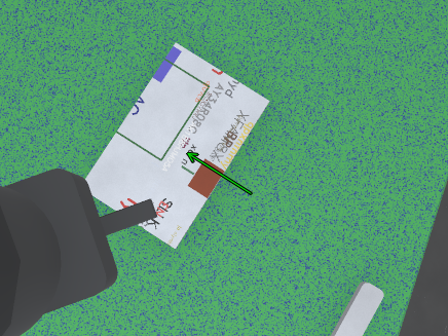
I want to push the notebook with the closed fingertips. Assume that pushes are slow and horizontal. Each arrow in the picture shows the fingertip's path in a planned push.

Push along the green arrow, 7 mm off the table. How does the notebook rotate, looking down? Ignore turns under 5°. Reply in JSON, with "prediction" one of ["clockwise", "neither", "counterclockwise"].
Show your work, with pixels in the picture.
The push goes from [250, 193] to [188, 153].
In the picture, it goes mostly left.
The center of mass is at [175, 144].
The push's line passes through the center of mass.
Pushing left, through the center of mass, slides it with almost no turn.
Answer: {"prediction": "neither"}
